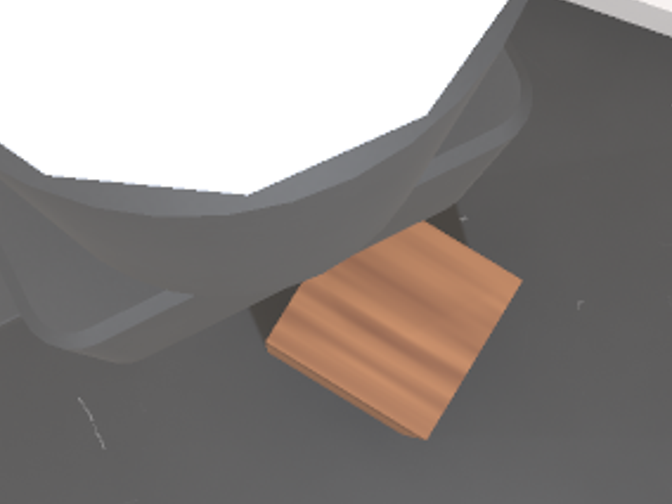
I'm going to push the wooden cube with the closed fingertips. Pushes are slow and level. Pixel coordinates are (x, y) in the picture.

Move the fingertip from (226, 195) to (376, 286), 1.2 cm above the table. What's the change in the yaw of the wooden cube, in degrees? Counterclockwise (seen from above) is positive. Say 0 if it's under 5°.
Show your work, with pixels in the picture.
In the picture, it goes mostly right.
The center of mass is at (384, 319). Projected to the push's height, it's at (379, 322).
The push's line passes above the center of mass.
Pushing right, above the center of mass, turns it clockwise.
Answer: -28
